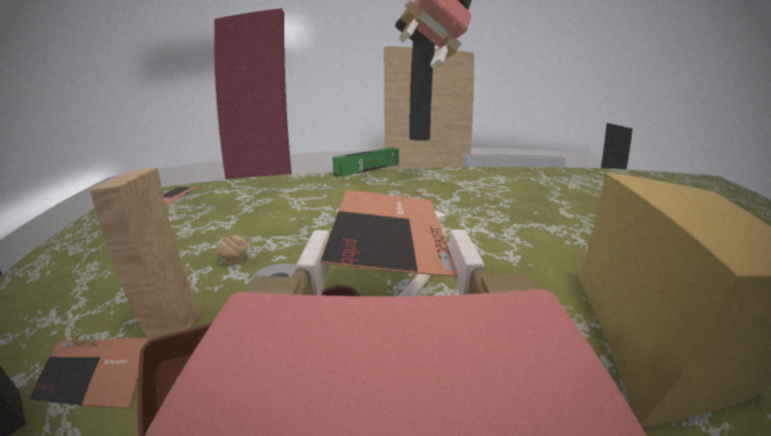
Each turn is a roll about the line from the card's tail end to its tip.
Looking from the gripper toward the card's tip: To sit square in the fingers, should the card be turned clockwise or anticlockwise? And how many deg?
7 degrees anticlockwise
